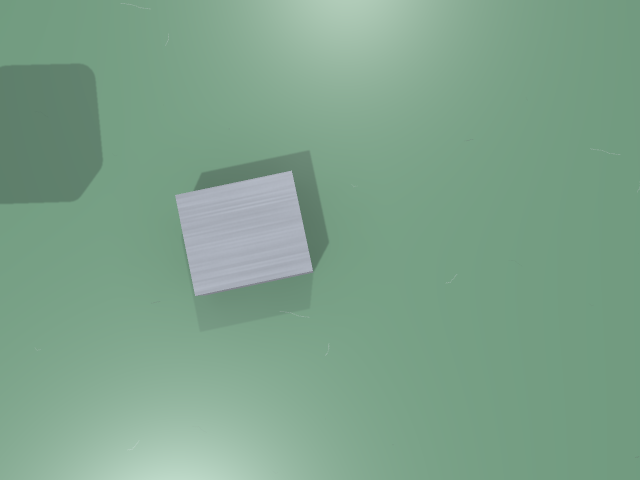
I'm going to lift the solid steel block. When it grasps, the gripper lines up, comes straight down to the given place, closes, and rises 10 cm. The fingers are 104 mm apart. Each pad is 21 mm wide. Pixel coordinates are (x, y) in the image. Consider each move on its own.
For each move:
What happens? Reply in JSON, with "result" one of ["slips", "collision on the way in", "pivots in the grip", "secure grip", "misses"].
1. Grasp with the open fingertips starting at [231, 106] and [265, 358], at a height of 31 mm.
{"result": "misses"}
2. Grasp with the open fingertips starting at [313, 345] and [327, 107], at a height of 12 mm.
{"result": "slips"}
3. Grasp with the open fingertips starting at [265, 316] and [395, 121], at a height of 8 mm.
{"result": "slips"}
